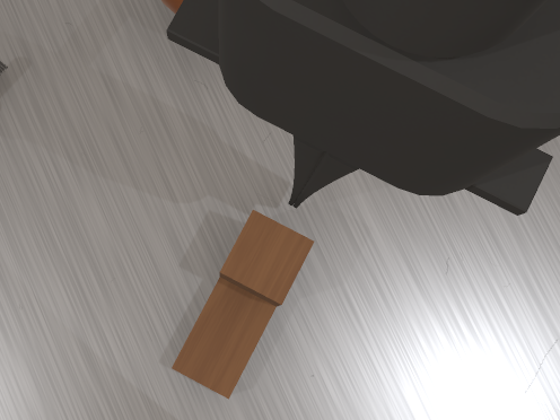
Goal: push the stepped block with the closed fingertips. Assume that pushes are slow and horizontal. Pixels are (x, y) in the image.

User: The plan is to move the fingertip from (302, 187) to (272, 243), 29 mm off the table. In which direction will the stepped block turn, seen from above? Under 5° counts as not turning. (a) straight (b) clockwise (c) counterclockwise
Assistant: a
